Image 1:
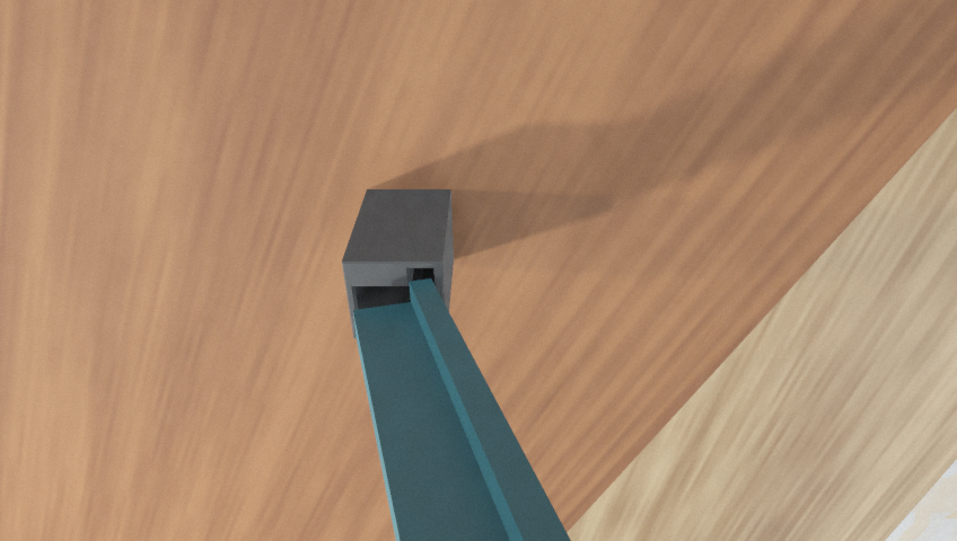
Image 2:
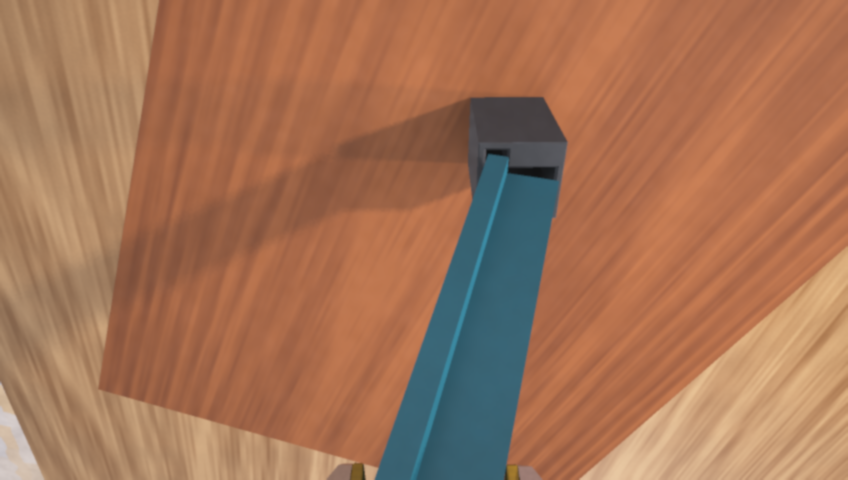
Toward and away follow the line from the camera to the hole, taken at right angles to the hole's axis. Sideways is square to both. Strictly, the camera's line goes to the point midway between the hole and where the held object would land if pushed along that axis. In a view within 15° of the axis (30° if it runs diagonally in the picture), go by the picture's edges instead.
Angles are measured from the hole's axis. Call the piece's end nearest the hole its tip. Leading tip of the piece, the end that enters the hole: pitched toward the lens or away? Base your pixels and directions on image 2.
Toward the lens
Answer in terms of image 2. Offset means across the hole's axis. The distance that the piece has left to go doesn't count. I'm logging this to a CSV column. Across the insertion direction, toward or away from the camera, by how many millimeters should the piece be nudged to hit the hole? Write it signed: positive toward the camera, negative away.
-1
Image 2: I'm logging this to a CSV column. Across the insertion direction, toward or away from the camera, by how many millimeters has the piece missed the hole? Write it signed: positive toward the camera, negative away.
1
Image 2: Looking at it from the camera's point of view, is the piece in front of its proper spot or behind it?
front
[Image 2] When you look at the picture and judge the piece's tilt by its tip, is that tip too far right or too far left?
The tip is too far right.
